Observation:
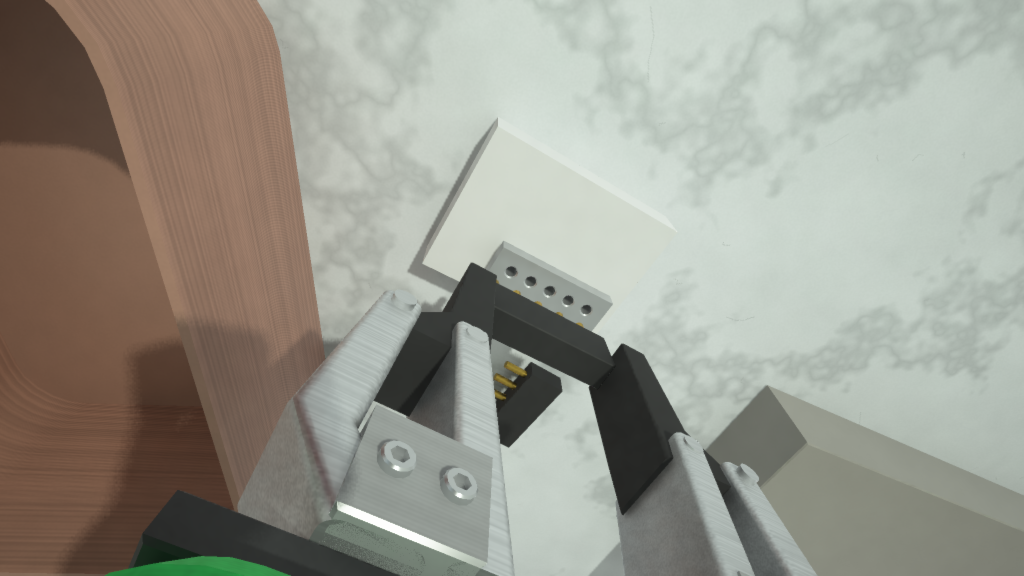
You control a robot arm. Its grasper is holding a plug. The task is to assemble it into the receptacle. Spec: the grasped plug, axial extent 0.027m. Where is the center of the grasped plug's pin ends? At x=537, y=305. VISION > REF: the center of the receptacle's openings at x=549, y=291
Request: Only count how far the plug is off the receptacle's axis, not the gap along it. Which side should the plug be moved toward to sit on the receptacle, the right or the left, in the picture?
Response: right

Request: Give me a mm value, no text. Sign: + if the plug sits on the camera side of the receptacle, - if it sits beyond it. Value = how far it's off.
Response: 6.0

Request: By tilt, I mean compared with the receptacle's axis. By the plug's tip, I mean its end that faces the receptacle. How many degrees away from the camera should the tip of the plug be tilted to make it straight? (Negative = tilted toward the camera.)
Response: -5°

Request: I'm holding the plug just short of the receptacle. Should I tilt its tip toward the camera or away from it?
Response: Toward the camera.

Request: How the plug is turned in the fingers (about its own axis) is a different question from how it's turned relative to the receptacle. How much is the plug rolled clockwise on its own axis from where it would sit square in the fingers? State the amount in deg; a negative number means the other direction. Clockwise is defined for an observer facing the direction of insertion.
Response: 0
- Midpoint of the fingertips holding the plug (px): x=544, y=334
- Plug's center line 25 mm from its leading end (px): x=545, y=344
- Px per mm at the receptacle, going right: 2.8
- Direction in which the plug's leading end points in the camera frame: [-0.04, -0.41, 0.91]
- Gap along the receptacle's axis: 17.9 mm
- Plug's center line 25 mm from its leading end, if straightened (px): x=543, y=351
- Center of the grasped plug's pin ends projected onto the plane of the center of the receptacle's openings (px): x=534, y=279
